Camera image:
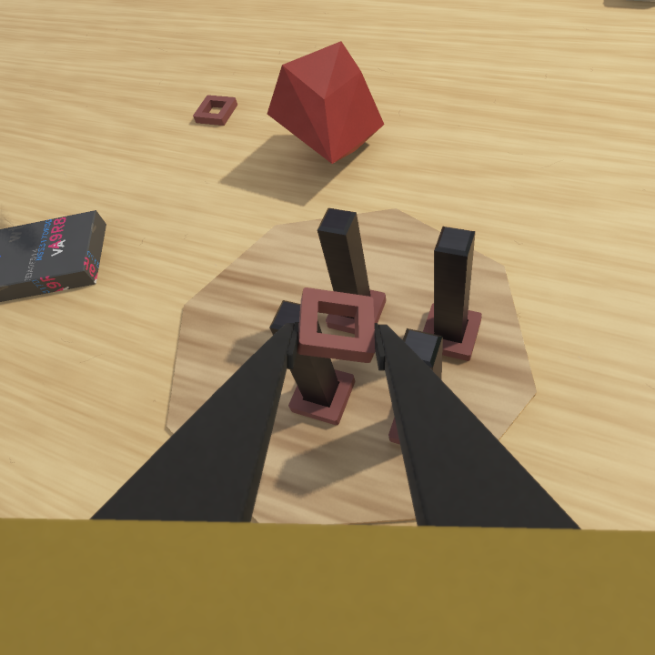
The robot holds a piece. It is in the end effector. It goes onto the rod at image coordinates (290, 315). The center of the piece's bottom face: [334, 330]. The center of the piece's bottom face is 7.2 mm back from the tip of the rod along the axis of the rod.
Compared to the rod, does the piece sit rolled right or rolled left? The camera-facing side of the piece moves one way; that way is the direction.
right

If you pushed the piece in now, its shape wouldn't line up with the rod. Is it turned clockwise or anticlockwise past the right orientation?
It's turned anticlockwise past it.

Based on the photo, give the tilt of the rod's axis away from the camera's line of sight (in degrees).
36

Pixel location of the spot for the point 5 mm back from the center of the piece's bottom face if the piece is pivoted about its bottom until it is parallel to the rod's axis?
[332, 321]

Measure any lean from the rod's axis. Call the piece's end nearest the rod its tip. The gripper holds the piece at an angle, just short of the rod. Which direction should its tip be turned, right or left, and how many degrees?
Right, 21 degrees

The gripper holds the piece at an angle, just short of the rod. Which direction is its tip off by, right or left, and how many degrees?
Left, 21 degrees

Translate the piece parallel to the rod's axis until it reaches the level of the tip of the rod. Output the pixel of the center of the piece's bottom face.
[338, 342]

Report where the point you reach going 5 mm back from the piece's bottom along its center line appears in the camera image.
[338, 319]

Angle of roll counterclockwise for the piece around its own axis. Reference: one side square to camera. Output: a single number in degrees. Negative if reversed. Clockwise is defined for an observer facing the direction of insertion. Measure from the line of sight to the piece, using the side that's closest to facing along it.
12

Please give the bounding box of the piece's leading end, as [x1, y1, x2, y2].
[296, 298, 371, 364]

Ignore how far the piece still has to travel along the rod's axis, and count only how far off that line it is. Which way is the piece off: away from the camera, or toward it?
toward

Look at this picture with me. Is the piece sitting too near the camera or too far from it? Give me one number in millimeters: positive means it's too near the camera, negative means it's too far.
+15.7 mm

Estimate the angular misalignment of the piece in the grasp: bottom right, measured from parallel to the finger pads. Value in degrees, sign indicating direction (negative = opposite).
-11
